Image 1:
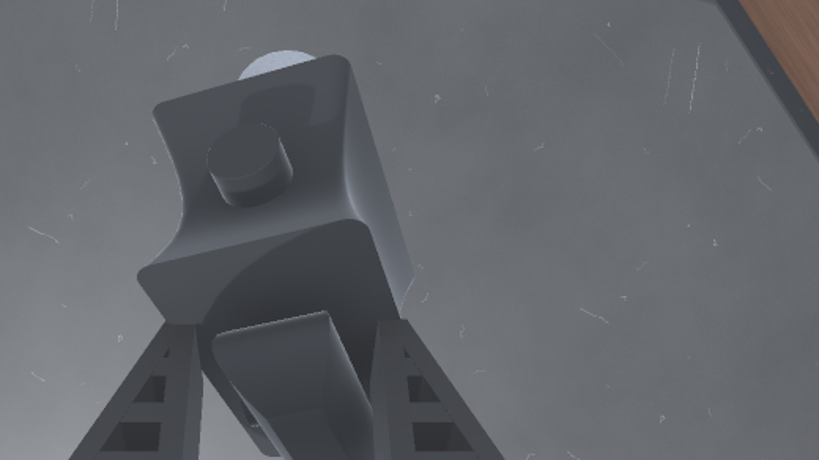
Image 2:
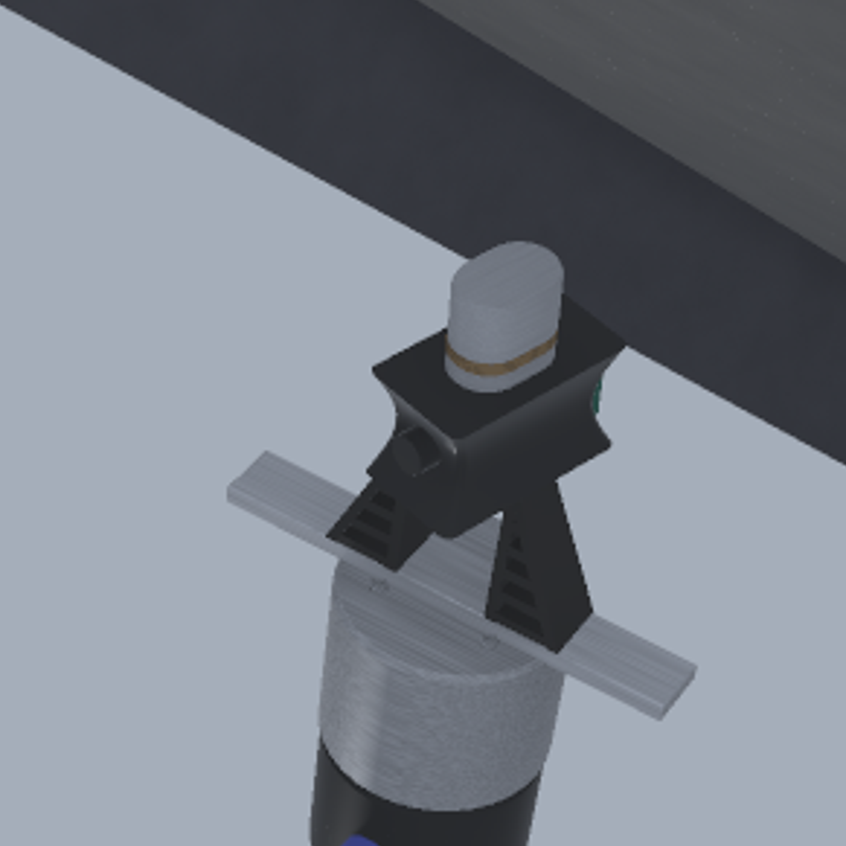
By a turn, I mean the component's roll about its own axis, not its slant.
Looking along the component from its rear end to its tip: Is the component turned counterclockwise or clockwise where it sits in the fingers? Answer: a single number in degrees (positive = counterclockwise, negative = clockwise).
18
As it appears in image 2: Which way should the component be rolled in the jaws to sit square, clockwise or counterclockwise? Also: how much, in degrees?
Counterclockwise, 18°
